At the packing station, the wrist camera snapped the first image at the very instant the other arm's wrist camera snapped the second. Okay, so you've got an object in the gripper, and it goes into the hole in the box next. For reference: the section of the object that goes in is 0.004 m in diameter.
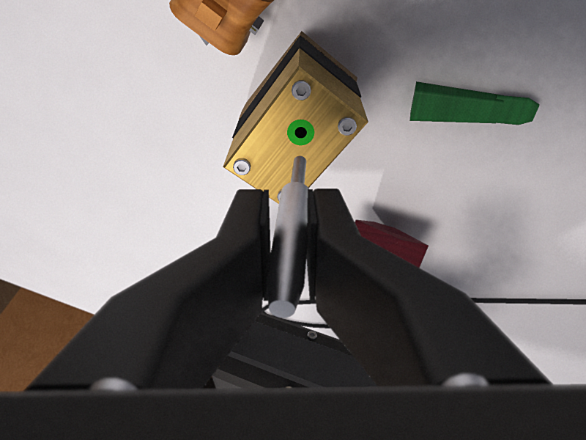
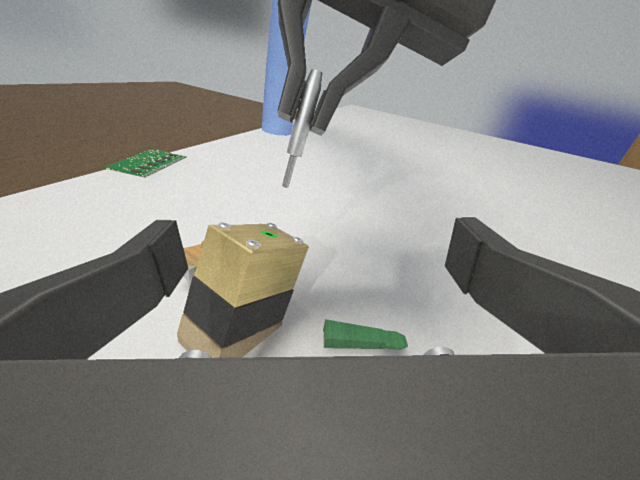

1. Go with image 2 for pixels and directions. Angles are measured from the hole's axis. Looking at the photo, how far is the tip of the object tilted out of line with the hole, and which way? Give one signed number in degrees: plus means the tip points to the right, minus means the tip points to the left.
2.9°

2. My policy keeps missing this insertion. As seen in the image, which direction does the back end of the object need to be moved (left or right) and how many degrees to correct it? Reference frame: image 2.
Right, 2.9 degrees

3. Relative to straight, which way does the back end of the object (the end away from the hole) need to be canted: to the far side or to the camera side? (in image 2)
Far side

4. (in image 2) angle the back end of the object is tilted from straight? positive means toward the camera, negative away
+5.9°

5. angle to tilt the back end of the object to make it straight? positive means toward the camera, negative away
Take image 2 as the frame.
-5.9°

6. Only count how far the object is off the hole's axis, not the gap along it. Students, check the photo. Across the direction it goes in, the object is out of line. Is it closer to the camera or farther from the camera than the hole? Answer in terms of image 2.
Farther
